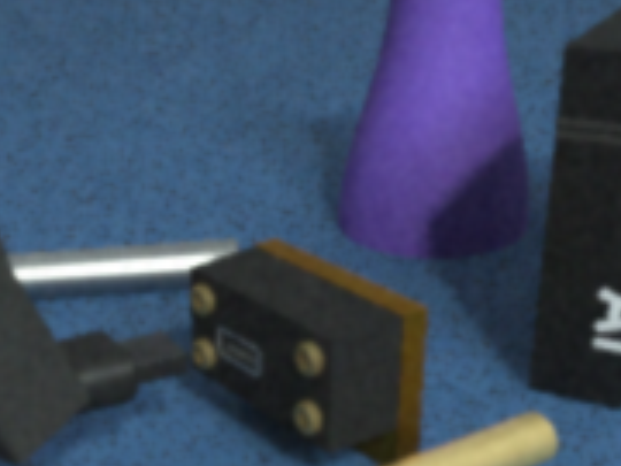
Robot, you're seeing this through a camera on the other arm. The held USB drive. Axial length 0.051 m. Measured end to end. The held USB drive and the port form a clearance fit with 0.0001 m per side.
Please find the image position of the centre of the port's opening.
(238, 351)
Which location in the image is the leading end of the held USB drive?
(175, 351)
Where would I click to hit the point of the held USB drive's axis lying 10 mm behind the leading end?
(128, 362)
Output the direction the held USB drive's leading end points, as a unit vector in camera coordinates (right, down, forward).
[0.93, -0.23, 0.30]
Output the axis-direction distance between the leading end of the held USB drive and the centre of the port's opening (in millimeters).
11.7
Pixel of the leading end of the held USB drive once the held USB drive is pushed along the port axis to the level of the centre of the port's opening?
(223, 335)
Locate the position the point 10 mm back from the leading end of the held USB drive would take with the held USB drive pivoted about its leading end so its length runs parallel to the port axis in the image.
(131, 365)
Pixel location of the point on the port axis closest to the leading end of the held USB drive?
(189, 367)
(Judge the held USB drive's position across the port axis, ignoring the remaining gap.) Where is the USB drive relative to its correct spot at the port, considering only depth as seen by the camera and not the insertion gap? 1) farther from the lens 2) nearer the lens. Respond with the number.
1
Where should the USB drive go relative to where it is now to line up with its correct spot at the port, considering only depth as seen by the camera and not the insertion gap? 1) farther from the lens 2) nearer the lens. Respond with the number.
2
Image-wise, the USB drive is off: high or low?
High
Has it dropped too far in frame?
No
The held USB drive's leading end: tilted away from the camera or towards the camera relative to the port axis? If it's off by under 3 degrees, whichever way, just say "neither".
Towards
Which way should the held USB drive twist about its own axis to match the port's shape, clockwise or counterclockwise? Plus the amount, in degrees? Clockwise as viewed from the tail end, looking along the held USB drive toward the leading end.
0 degrees
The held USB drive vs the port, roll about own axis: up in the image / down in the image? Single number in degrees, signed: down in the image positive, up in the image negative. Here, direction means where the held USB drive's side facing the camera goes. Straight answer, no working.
0
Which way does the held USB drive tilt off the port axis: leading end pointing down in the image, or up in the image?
Down
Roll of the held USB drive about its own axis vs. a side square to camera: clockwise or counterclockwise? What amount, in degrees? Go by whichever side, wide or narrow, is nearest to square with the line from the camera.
28 degrees clockwise
